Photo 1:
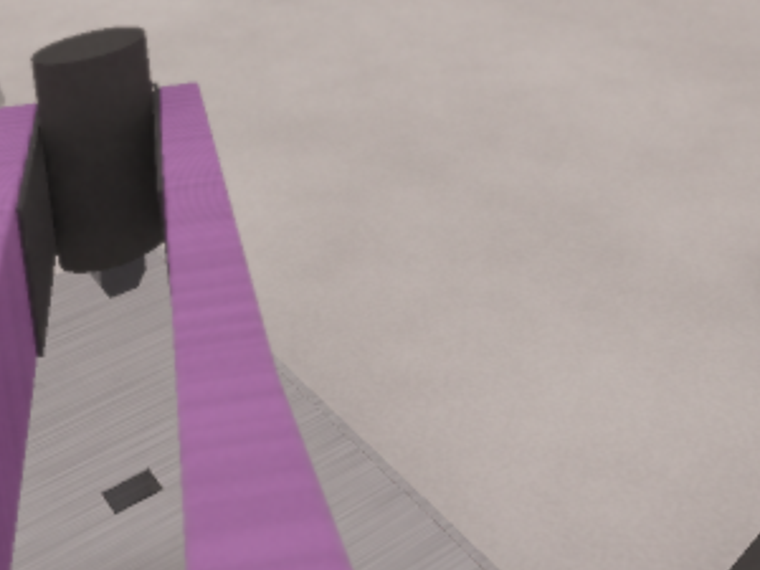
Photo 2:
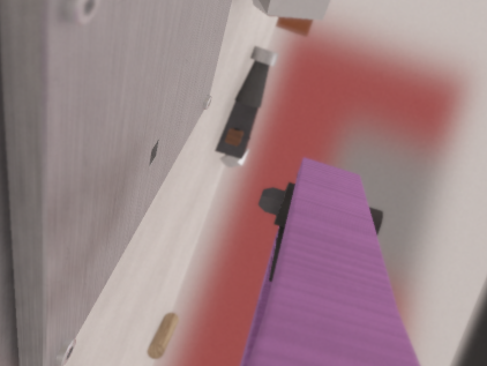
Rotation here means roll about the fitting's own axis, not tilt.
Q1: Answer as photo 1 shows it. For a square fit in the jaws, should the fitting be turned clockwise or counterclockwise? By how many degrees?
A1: Clockwise, 25.3 deg
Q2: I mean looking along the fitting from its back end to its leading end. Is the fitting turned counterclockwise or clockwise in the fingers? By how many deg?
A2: Counterclockwise, 25.3 deg
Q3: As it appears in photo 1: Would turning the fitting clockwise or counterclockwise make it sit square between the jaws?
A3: Clockwise
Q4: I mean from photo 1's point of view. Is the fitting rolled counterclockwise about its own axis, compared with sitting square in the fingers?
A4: Yes
